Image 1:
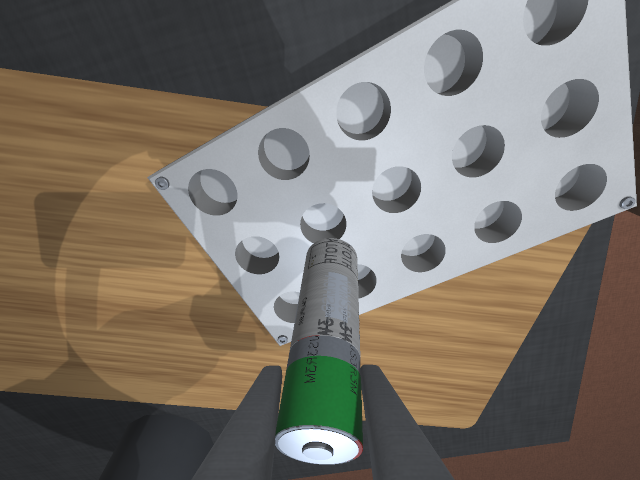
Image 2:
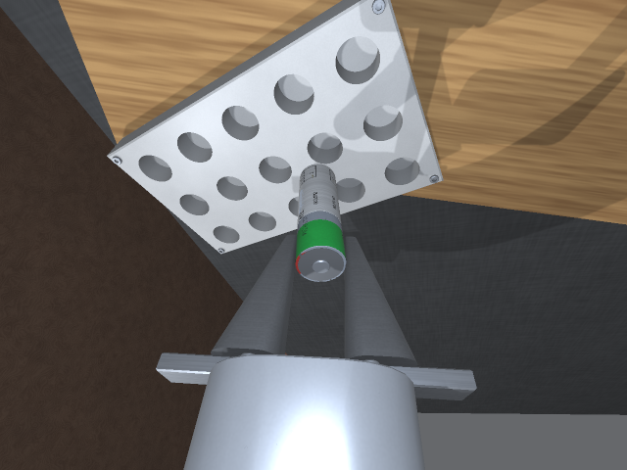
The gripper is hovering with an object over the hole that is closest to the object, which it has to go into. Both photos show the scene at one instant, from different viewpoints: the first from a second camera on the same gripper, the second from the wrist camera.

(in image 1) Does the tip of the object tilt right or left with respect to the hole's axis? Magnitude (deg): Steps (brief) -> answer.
Tip at [331, 258]
50 mm back along its center line: [323, 369]
If it were straight, that would be at [338, 352]
The difference has a component of 15.7 px left
At about 3.59 px/mm, that's 15.7 / 3.59 = 4.4 mm
Its tail end leans asin(4.4 / 50) = 5° that way, so its tip points right
Final answer: right, 5°
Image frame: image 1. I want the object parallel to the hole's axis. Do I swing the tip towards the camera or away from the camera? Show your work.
If it were straight, the object would be seen about 31° from end-on
It's seen about 39° from end-on
Its tail end leans 39 - 31 = 8° away from the camera, so its tip points towards the camera
Final answer: away
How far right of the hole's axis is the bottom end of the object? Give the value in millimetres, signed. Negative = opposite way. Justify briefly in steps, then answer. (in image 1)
Tip at [331, 258], hole at [323, 224]
Gap along the axis ≈ 32.4 mm
Pushed straight in, it lands at [329, 225]
Its miss has a component of 5.9 px right
Scale that way ≈ 2.0 px/mm
Offset = 5.9 / 2.0 = 3.0 mm
Final answer: 3.0
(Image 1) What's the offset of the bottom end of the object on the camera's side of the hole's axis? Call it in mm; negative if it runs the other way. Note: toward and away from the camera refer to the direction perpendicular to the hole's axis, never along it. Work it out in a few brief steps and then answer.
Image 1: tip at [331, 258], hole at [323, 224]
Image 2: tip at [317, 179], hole at [324, 148]
Let g be the gap along the axis, d the offset away from image 1's camera, and s the offset to the right in image 1
s ≈ 3.0 mm
In image 1 it looks 13.8 mm out along the axis: 0.42 g + 0.91 d - 0.02 s = 13.8
In image 2 it looks 17.7 mm out along the axis: 0.54 g - 0.84 d + 0.1 s = 17.7
Solving: g = 32.5 mm, d = 0.2 mm
Final answer: -0.2
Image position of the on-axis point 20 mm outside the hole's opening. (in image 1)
[323, 243]
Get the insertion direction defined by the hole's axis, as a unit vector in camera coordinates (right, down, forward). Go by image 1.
[0.00, -0.46, 0.89]
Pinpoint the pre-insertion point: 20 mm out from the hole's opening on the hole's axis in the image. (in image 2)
[323, 167]
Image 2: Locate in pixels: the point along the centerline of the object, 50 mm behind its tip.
[319, 234]
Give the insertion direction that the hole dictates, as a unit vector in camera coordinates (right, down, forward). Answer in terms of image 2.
[0.07, -0.74, 0.67]
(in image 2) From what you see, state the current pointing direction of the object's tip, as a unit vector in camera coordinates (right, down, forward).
[-0.01, -0.64, 0.77]
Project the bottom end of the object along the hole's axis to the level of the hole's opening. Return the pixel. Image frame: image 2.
[320, 148]
